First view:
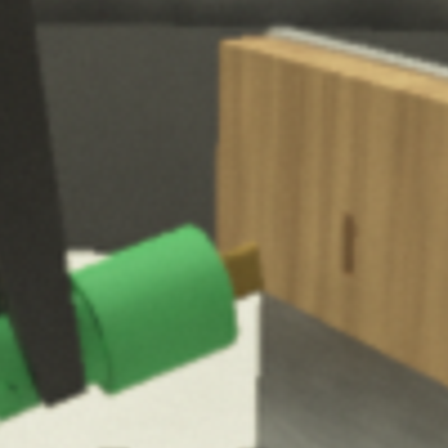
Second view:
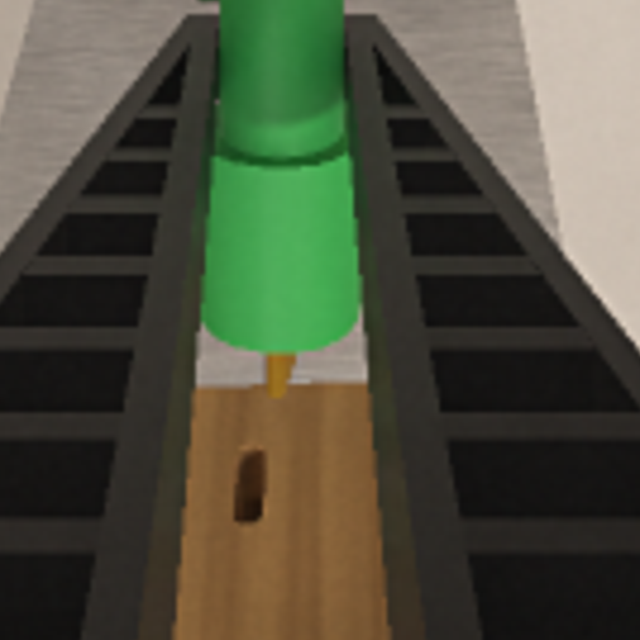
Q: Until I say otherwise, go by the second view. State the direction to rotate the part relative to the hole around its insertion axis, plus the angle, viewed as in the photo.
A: counterclockwise, 9°

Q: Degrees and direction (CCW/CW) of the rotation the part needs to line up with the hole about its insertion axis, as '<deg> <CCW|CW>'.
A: 9 CCW

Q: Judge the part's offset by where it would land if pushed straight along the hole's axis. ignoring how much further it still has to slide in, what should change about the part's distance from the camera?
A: make it closer

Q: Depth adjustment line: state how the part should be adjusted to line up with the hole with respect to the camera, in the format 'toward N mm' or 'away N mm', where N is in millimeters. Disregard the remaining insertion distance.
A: toward 2.0 mm

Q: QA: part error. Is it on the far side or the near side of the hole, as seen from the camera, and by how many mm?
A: Far side, 2.0 mm

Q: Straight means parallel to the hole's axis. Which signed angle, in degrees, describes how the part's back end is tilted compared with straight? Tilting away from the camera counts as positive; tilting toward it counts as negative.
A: +14°

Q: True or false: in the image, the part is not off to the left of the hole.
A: True

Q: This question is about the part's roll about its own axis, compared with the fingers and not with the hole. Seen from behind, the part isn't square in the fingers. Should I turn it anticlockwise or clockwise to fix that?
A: anticlockwise

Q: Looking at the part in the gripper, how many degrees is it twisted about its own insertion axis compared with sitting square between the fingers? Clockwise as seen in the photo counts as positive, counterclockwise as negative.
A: 11°

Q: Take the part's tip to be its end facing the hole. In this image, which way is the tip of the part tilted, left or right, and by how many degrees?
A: Left, 6 degrees

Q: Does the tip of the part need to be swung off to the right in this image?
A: Yes.

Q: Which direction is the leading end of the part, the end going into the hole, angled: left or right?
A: left
